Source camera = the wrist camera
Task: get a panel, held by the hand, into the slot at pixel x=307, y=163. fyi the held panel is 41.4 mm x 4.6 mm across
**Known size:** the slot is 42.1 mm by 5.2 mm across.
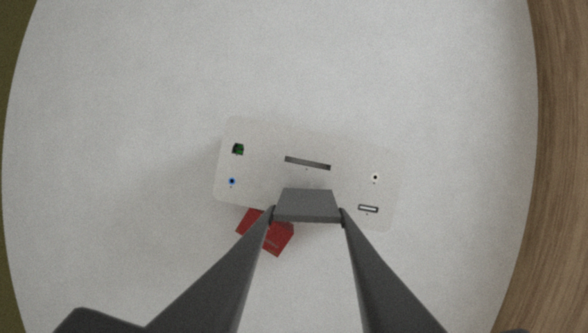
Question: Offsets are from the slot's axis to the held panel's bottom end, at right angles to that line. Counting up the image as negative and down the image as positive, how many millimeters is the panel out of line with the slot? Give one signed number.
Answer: +23.7 mm
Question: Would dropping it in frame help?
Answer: No
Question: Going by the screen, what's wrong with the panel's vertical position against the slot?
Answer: It's low
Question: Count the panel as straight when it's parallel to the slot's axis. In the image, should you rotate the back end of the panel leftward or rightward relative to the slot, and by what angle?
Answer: Rightward, 4°
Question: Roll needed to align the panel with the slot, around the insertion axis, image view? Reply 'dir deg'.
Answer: cw 10
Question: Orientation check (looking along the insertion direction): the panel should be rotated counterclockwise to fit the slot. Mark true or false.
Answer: False
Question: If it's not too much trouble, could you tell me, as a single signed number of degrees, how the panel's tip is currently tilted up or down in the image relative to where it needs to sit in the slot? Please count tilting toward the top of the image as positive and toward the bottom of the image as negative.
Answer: +6°
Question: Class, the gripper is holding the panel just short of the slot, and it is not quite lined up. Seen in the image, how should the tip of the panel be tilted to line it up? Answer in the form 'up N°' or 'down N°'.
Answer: down 6°
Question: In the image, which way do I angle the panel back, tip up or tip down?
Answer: Tip down
